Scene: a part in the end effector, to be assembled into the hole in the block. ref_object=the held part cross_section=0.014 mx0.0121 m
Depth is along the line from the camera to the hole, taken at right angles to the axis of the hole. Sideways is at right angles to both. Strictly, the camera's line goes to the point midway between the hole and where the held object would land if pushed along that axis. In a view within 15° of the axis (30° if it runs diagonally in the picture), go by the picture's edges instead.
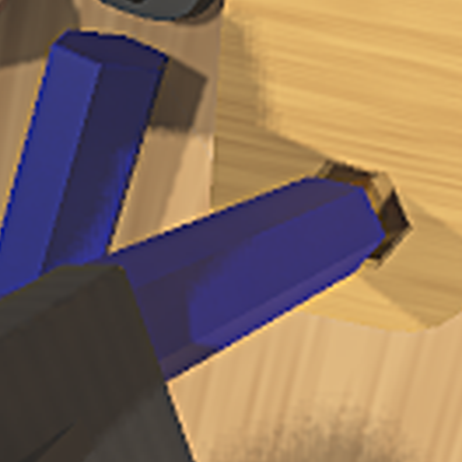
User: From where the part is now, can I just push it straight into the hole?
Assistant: Yes. It's lined up and straight, so push it straight in.

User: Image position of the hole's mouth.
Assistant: (352, 215)

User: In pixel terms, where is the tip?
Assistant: (334, 224)

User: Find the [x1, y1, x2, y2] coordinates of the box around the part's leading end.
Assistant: [283, 176, 384, 270]

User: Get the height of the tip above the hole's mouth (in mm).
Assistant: 4.0 mm

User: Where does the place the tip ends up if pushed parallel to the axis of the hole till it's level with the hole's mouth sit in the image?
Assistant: (352, 215)

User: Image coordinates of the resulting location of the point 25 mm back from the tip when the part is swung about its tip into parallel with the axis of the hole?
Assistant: (184, 294)
